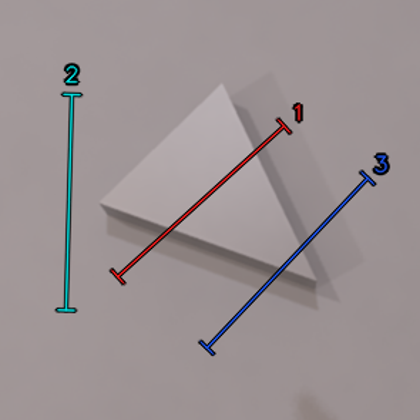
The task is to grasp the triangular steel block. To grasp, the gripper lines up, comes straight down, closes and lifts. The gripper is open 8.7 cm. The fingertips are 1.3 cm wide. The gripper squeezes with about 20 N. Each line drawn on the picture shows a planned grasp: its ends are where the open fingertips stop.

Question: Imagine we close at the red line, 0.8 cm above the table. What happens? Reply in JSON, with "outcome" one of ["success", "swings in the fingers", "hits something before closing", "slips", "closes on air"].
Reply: {"outcome": "success"}
